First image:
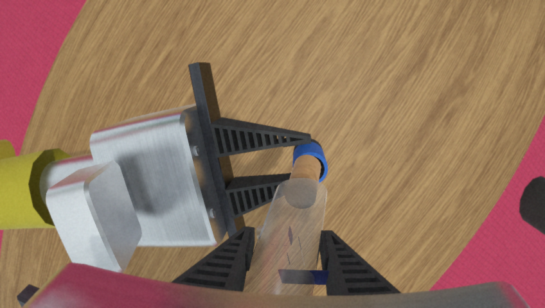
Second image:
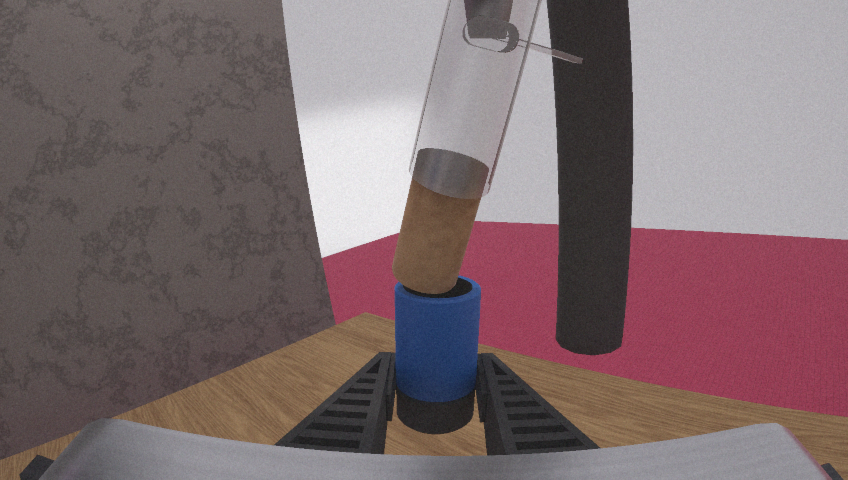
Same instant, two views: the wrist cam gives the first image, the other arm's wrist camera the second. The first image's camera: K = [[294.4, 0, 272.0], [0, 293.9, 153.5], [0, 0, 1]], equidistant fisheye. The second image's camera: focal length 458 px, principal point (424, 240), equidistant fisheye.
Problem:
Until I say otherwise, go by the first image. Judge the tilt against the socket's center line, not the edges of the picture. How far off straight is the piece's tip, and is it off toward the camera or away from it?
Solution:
13°, toward the camera

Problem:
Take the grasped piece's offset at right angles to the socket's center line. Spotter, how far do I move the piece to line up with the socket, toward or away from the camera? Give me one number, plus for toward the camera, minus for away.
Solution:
-3 mm

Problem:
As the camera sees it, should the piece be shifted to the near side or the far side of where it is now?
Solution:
the far side
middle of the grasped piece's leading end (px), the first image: (307, 165)
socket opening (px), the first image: (310, 169)
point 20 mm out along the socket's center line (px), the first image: (312, 185)
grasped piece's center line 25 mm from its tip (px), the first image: (299, 200)
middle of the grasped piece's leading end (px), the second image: (423, 276)
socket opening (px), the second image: (437, 285)
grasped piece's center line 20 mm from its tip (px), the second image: (449, 176)
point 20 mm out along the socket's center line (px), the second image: (439, 180)
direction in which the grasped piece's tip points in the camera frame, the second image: [-0.22, 0.88, 0.42]
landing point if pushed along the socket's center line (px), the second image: (423, 287)
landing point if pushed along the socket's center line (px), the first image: (307, 164)

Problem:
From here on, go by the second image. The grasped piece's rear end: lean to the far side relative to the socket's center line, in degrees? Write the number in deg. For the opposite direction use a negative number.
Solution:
-11

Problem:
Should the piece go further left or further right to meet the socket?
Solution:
right
